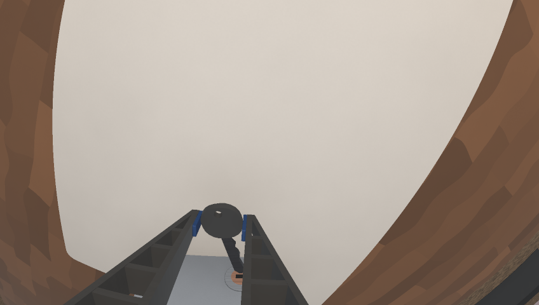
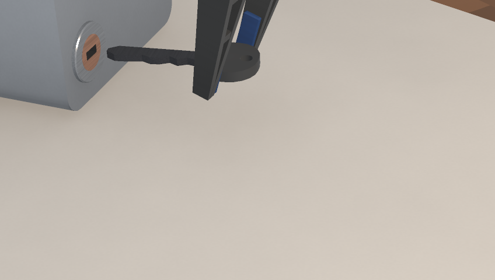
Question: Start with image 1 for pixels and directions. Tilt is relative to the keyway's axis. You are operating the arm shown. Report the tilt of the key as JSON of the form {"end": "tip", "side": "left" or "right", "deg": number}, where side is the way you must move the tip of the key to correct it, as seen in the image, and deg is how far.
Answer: {"end": "tip", "side": "left", "deg": 10}
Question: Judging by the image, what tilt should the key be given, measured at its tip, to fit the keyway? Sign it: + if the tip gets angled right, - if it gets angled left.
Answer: -10°
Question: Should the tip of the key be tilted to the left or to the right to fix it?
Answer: The tip should be tilted to the left.
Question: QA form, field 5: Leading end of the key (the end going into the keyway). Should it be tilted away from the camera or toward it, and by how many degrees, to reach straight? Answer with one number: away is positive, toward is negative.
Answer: 2°
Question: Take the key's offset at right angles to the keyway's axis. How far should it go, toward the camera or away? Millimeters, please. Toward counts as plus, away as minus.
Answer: -1.0 mm
